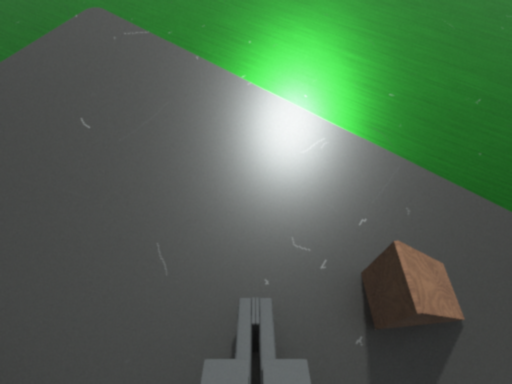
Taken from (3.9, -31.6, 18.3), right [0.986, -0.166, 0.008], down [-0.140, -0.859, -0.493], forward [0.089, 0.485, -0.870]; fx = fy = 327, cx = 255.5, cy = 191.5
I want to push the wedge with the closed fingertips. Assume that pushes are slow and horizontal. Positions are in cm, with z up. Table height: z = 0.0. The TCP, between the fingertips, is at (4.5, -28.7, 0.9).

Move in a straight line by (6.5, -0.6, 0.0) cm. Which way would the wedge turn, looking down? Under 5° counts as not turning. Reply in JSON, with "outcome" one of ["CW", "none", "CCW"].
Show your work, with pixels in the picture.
The push goes from (255, 311) to (380, 300).
In the picture, it goes mostly right.
The center of mass is at (410, 289). Projected to the push's height, it's at (403, 293).
The push's line passes through the center of mass.
Pushing right, through the center of mass, slides it with almost no turn.
Answer: {"outcome": "none"}

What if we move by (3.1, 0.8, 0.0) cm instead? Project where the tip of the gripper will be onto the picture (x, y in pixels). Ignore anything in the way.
(311, 285)

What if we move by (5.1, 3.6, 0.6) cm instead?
(335, 226)

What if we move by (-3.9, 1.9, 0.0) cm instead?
(176, 285)
